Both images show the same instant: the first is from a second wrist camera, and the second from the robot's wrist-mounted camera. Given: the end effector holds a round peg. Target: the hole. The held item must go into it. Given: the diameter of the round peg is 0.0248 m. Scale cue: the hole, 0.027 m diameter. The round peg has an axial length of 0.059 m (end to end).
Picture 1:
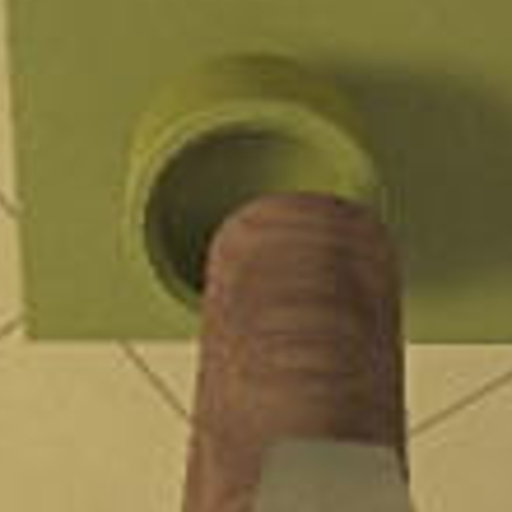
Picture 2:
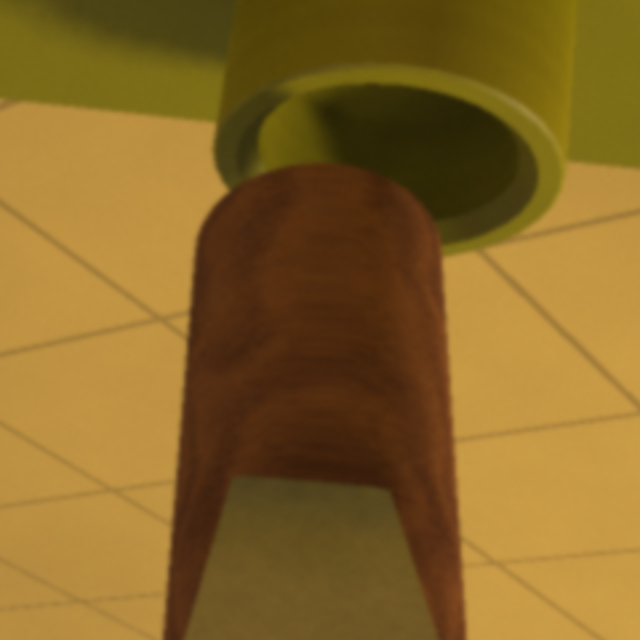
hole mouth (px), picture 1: (255, 228)
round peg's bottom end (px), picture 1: (304, 265)
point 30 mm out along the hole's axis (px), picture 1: (267, 328)
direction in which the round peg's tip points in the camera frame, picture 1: [0.09, -0.73, 0.68]
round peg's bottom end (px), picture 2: (317, 258)
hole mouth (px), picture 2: (385, 172)
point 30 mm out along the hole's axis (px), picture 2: (354, 435)
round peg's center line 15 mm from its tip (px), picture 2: (316, 365)
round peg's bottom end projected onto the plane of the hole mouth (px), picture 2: (329, 164)
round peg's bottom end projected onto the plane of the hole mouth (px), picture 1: (297, 231)

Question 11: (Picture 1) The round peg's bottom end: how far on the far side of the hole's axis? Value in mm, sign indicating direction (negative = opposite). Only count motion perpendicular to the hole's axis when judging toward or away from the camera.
1

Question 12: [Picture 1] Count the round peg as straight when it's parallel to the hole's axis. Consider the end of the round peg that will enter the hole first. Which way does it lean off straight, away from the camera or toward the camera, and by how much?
Toward the camera, 17°

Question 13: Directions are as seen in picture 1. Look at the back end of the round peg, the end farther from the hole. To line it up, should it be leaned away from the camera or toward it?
Toward it

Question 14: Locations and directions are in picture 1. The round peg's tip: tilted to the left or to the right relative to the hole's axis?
right
